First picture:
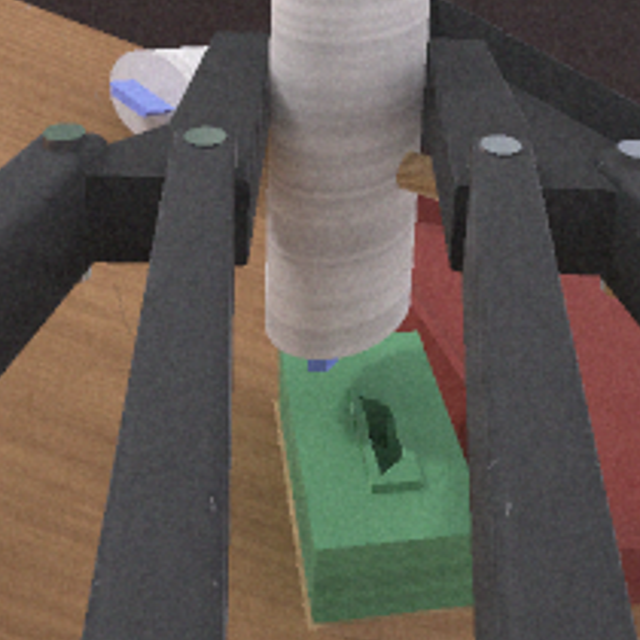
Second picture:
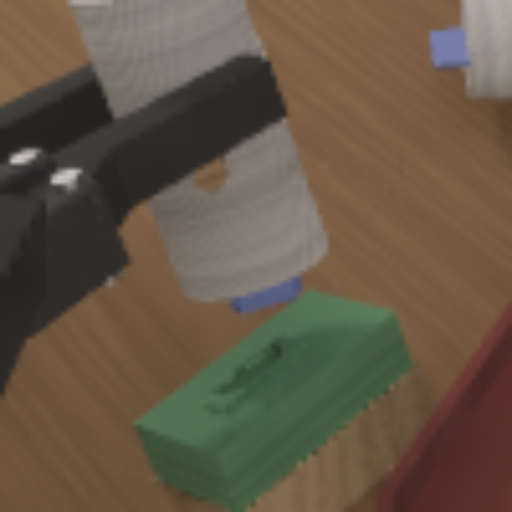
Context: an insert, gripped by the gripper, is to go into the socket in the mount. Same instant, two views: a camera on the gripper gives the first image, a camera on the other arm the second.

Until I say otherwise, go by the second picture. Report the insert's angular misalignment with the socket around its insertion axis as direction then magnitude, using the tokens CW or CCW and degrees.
CW 39

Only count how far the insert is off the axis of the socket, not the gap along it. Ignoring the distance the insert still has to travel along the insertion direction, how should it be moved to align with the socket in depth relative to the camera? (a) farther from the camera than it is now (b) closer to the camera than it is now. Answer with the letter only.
b

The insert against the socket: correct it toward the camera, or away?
toward the camera

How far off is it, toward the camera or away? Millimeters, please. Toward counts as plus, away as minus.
-10 mm

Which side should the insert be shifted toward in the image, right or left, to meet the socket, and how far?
Left, 7 mm

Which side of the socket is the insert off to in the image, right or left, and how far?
Right, 7 mm
